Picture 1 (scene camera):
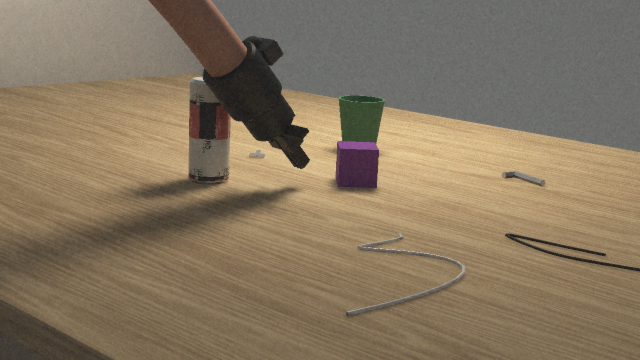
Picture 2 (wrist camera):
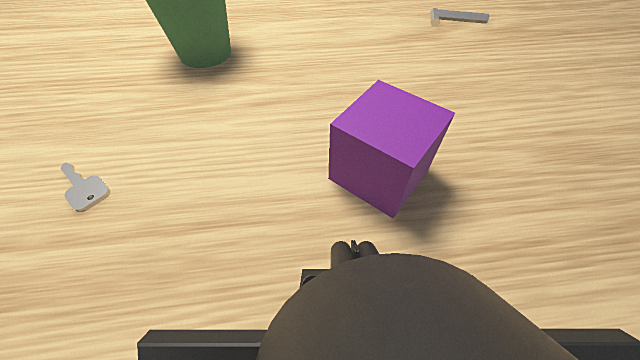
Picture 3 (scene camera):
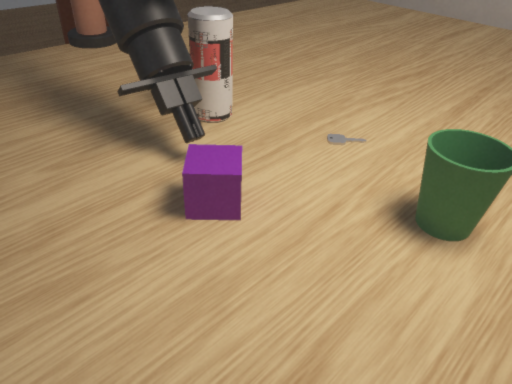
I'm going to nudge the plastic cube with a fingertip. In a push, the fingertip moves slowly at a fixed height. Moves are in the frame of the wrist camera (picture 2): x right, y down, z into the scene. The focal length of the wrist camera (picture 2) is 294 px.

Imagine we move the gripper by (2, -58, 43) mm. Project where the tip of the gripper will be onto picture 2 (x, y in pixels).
(348, 146)

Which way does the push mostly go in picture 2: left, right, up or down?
up

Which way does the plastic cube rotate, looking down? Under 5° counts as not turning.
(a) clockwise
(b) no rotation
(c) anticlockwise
a
